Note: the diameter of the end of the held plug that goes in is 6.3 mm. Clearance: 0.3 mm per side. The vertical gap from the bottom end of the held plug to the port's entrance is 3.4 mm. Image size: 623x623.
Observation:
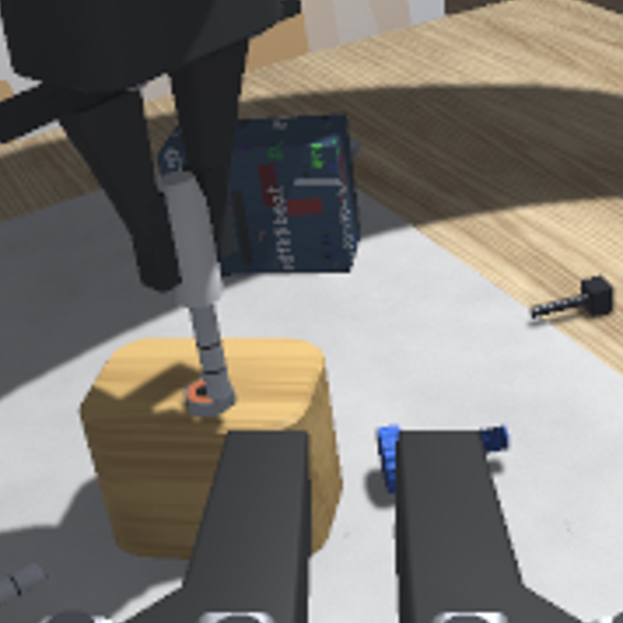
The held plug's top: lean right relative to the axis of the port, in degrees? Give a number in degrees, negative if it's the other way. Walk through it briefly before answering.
Tip at (219, 396)
50 mm back along its center line: (185, 222)
If it were straight, that would be at (185, 222)
The difference has a component of 0.6 px left
At about 4.25 px/mm, that's 0.6 / 4.25 = 0.1 mm
Its top leans asin(0.1 / 50) = 0° that way
Answer: 0
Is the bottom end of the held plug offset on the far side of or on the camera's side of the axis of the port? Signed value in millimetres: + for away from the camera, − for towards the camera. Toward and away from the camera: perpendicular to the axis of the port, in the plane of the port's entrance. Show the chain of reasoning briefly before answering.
Tip at (219, 396), port at (208, 390)
Gap along the axis ≈ 3.4 mm
Pushed straight in, it lands at (222, 407)
Its miss has a component of 19.6 px towards the camera
Scale that way ≈ 2.12 px/mm
Offset = 19.6 / 2.12 = 9.2 mm
Answer: -9.2
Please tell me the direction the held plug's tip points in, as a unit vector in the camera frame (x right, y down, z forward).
[0.11, 0.84, 0.53]
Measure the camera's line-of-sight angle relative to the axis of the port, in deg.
57°
